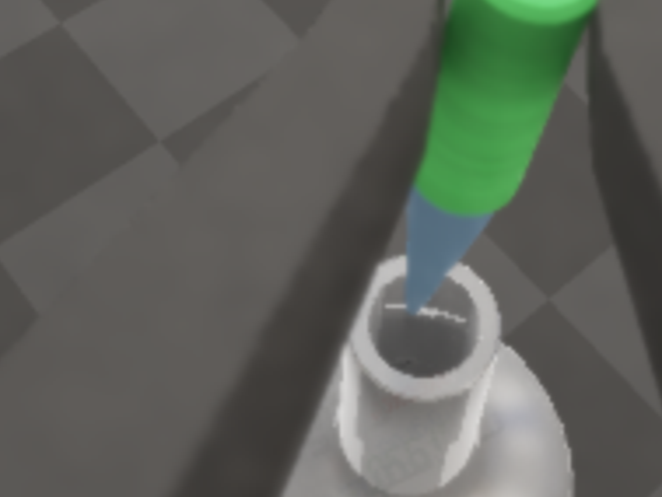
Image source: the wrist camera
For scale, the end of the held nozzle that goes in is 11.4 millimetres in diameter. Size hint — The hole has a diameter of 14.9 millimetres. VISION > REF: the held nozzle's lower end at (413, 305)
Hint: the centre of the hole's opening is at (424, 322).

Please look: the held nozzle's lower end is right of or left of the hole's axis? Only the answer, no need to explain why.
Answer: left
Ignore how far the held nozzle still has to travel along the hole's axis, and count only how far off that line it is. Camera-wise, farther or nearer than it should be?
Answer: Nearer
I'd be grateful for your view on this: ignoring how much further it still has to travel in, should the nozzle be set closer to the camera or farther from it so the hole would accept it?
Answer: farther
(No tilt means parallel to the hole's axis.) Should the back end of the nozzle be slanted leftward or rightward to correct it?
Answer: It should be slanted leftward.
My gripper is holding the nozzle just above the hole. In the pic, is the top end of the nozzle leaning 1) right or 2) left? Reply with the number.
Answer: 1
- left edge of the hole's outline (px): (368, 314)
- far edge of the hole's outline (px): (431, 271)
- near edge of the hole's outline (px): (416, 377)
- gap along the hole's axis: 10.7 mm
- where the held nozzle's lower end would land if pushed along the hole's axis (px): (407, 341)
